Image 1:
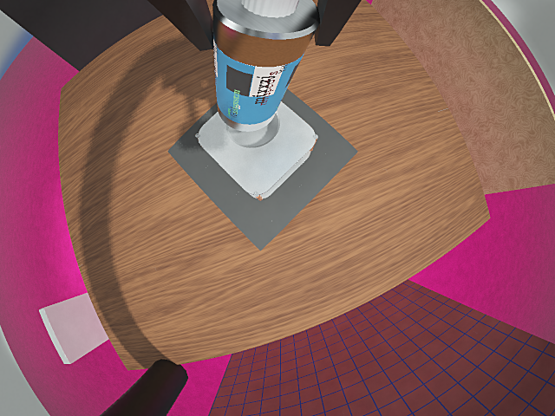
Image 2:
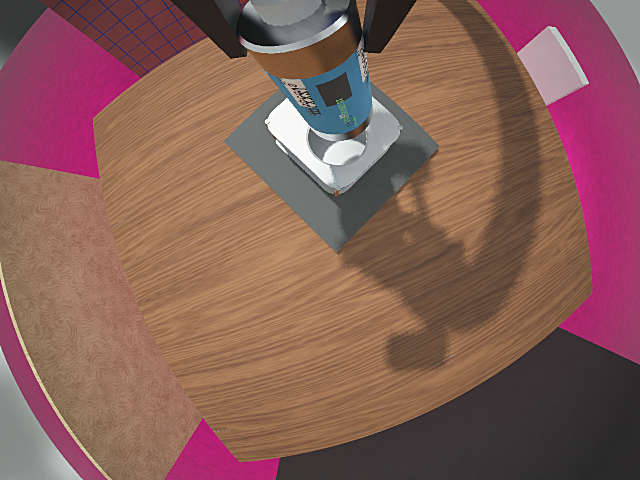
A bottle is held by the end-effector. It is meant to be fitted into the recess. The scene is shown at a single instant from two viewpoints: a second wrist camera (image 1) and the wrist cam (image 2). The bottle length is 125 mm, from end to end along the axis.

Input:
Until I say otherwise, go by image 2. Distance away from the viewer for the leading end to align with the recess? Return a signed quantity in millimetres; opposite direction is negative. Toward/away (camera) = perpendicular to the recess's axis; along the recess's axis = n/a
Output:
-5
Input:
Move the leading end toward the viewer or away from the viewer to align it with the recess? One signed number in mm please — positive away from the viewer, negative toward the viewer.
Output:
-5
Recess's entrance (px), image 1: (252, 122)
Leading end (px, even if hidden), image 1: (246, 106)
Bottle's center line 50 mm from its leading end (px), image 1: (253, 73)
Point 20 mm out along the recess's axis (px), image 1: (250, 114)
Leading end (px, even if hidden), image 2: (339, 111)
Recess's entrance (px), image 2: (337, 136)
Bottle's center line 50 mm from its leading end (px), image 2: (325, 77)
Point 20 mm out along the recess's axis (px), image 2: (338, 128)
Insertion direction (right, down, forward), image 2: [0.02, -0.05, 1.00]
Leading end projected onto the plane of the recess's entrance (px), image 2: (336, 132)
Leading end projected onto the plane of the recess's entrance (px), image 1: (253, 126)
